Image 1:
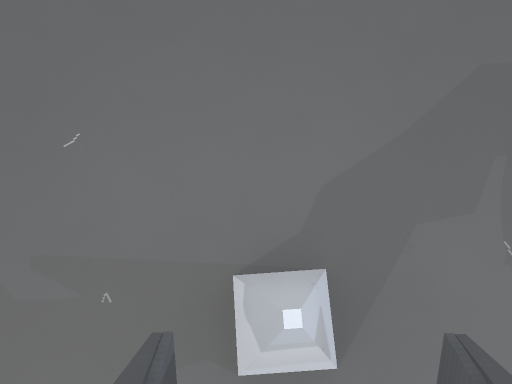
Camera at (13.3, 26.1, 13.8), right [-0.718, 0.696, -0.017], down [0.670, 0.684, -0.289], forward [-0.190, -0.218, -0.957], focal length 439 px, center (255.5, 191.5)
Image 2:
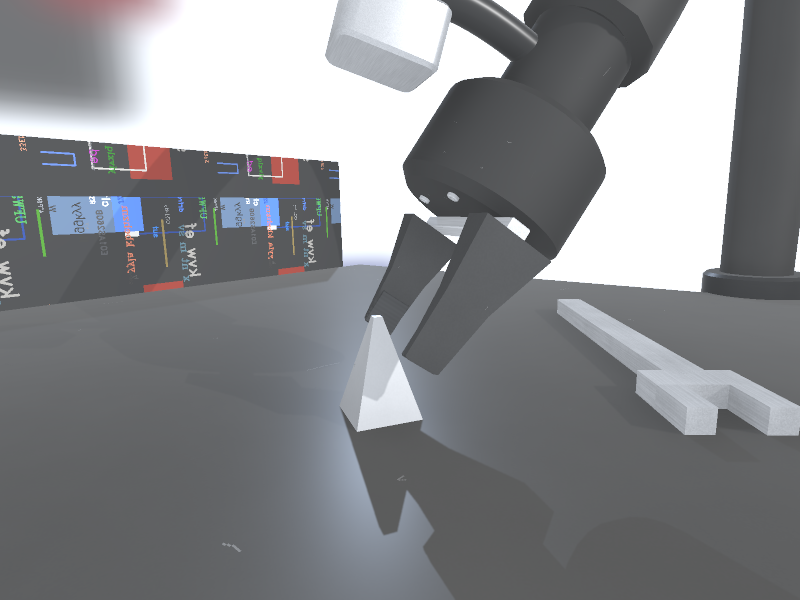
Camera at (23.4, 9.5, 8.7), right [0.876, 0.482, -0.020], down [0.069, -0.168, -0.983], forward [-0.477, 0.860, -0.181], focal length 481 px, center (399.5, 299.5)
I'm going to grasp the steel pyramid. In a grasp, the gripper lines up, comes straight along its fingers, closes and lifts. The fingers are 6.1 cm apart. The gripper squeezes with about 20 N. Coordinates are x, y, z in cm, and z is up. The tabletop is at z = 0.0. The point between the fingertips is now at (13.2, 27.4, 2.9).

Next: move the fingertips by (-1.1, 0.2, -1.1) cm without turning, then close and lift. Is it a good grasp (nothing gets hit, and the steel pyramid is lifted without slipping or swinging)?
Yes

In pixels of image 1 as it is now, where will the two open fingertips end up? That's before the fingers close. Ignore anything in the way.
(218, 329) and (454, 330)

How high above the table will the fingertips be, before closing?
1.8 cm

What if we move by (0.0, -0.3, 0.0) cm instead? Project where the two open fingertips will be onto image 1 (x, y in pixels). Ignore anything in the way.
(166, 348) and (428, 350)

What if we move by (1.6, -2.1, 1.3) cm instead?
(39, 341) and (331, 343)

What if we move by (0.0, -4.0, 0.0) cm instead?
(72, 238) and (314, 239)
